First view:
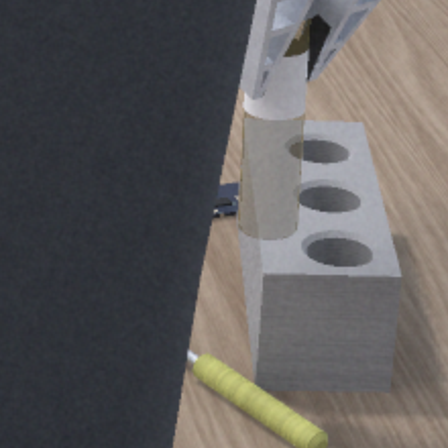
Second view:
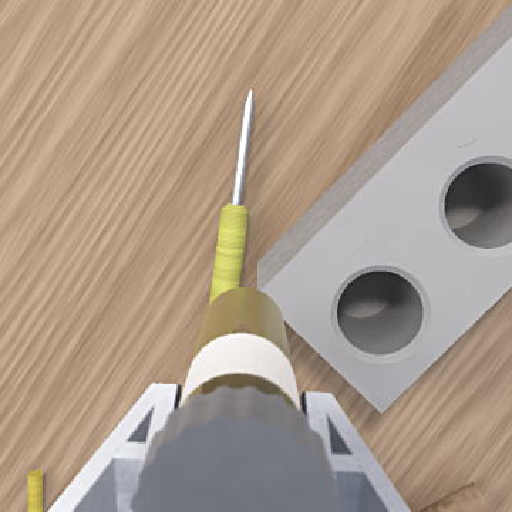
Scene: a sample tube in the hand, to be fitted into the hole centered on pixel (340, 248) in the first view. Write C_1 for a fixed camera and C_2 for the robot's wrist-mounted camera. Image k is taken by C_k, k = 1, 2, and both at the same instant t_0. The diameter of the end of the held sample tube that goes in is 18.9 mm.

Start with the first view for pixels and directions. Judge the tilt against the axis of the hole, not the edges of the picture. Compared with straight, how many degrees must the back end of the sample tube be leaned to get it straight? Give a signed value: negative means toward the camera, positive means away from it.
-2°
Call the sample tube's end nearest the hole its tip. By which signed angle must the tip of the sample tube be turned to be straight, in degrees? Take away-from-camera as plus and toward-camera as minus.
+2°
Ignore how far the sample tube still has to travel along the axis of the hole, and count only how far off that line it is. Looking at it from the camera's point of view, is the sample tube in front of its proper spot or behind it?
front
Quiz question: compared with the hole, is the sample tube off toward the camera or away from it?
Toward it
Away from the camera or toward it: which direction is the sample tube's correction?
Away from the camera.
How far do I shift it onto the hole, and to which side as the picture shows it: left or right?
24 mm to the right
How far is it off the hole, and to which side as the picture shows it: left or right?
24 mm to the left
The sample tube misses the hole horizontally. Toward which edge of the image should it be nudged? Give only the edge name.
right
